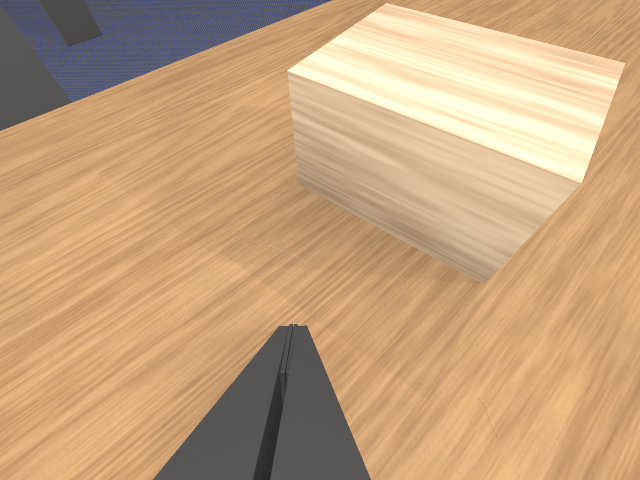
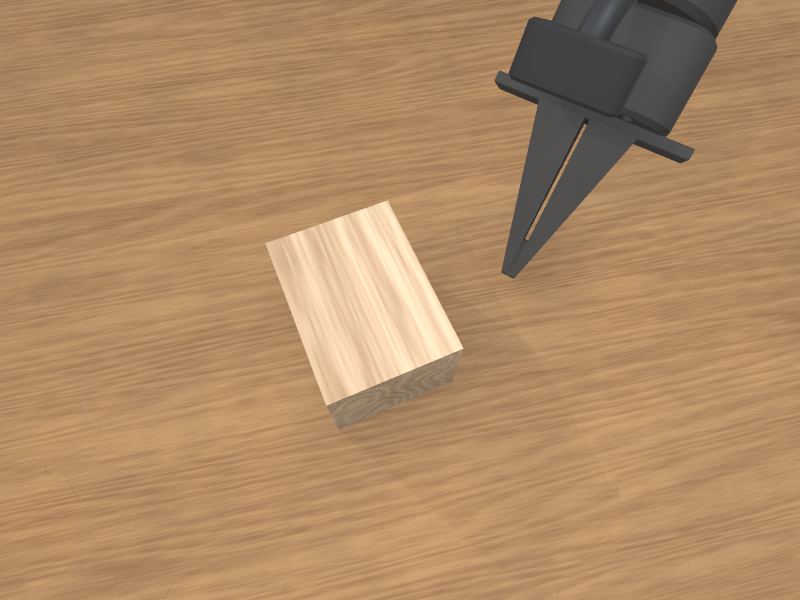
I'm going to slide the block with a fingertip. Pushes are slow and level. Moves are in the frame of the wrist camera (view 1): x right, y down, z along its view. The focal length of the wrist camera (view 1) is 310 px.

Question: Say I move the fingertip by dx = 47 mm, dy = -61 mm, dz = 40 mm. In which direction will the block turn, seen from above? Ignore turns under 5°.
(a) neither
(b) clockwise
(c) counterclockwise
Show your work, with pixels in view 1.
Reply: The push goes from (294, 337) to (406, 173).
In view 1, it goes mostly up.
The center of mass is at (432, 135). Projected to the push's height, it's at (418, 176).
The push's line passes left of the center of mass.
Pushing up, left of the center of mass, turns it clockwise.
Answer: b

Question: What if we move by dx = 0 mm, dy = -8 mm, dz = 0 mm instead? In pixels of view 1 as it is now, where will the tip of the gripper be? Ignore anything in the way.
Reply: (294, 313)

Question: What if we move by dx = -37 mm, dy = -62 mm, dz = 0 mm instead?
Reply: (178, 145)
